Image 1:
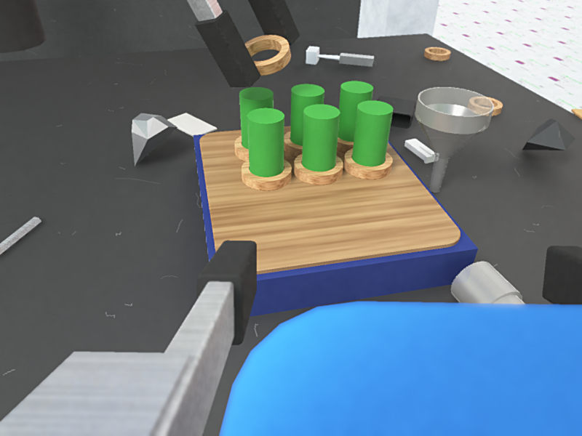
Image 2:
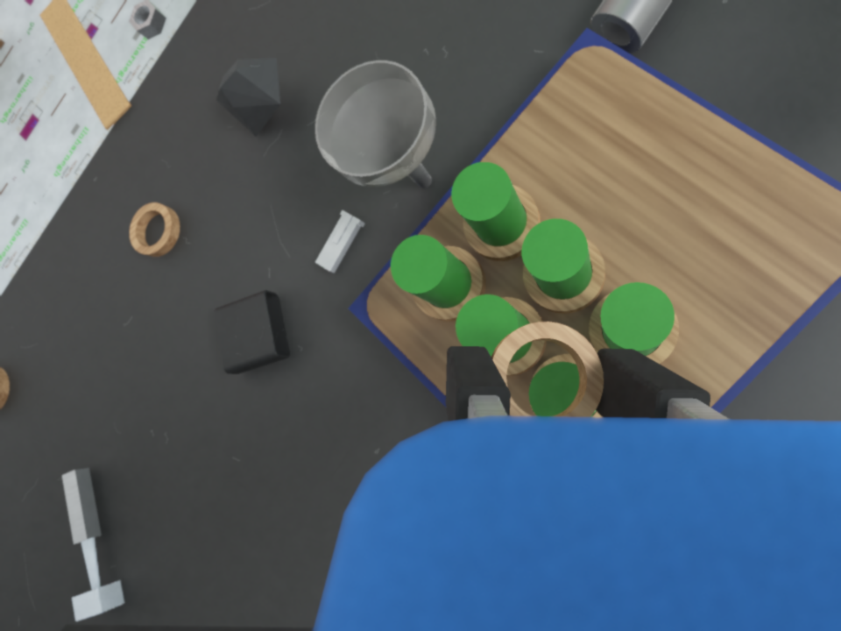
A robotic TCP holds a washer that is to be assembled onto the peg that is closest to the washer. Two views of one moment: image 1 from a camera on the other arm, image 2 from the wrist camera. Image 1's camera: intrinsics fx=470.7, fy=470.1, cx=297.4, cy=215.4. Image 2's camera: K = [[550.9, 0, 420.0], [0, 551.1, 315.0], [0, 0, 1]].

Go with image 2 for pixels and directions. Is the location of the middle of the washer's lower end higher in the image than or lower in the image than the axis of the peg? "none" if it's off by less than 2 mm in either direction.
Higher

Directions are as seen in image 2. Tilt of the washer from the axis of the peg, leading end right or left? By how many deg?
19 deg left

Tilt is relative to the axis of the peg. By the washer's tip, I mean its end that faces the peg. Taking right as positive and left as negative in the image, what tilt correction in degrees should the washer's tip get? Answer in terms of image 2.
19°

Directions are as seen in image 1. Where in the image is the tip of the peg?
(256, 93)

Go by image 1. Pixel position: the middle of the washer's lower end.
(265, 60)

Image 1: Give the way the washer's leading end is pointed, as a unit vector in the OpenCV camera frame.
[0.16, 0.60, 0.78]

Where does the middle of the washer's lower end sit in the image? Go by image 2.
(541, 378)

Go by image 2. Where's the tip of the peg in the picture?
(562, 395)

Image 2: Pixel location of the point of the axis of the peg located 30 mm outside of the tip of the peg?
(551, 395)

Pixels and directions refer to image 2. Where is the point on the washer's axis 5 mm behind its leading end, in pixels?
(545, 378)

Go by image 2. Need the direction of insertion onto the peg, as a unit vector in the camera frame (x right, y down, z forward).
[0.33, 0.13, 0.94]

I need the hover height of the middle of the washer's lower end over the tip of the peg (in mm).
18.2

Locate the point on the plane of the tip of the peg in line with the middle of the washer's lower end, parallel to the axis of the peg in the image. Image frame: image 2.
(548, 380)

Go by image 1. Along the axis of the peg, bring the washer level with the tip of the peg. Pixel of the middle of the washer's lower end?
(266, 93)

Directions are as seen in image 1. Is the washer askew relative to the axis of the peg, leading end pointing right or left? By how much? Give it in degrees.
12 deg right

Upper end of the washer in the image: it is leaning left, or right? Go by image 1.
left
